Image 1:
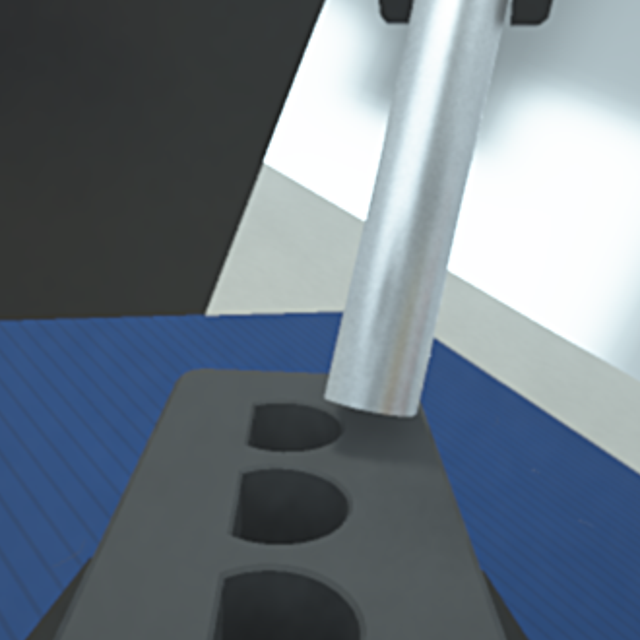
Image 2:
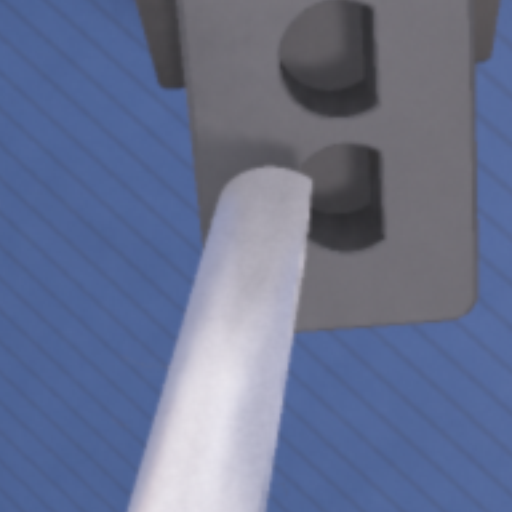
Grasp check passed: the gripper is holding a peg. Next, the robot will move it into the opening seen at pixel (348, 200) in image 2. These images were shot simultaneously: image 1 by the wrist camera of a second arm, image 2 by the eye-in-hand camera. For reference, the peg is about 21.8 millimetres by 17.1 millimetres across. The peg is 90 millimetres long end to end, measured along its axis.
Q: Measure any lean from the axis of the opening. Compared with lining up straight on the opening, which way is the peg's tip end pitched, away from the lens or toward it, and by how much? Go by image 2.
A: Toward the lens, 12°
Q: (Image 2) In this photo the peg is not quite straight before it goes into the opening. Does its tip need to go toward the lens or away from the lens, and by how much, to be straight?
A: Away from the lens, 12°
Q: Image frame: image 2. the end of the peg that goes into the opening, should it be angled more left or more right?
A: left
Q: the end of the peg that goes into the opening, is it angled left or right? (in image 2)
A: right
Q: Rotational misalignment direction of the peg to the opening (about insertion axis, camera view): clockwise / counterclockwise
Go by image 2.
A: clockwise
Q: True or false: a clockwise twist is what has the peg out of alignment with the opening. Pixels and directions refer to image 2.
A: True
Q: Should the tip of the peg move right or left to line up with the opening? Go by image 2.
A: Right
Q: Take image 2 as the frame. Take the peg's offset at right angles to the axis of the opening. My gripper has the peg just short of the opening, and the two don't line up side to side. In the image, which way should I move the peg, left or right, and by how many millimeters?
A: Right, 14.1 mm
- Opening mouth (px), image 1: (284, 423)
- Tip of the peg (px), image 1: (360, 399)
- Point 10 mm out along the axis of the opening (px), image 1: (286, 374)
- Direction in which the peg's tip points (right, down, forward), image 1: [-0.22, 0.97, -0.03]
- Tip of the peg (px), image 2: (275, 215)
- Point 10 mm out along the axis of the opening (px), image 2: (354, 220)
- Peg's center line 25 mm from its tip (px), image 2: (256, 306)
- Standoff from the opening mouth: 5.8 mm
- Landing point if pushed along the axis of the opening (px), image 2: (274, 204)
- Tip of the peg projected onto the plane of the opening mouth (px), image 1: (358, 427)
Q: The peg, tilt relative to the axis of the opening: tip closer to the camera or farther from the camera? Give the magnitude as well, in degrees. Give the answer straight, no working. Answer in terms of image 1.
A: 14° closer
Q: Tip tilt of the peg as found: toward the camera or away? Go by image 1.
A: As found, the tip is tilted 14° toward the camera.
